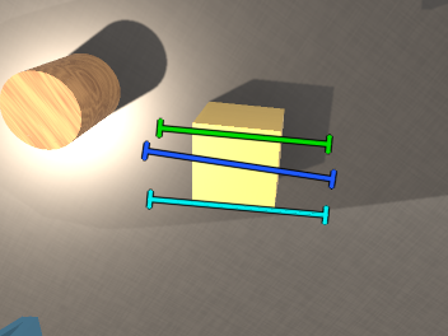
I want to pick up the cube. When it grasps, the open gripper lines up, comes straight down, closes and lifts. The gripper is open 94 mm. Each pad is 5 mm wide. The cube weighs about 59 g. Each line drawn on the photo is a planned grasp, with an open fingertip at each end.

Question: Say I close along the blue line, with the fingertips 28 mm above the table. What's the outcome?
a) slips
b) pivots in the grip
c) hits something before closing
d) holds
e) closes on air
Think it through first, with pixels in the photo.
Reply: Open fingertips: [145, 150] and [332, 179]
Way in: clear.
The fingers overlap it by 13 mm from their tips.
Width at the pads: 40 mm
Once gripped, the pads press on it head-on.
Weight: about 59 g
Center of mass: [240, 153], 3 mm horizontally from the middle of where it's gripped
The pads can hold that.
Answer: d
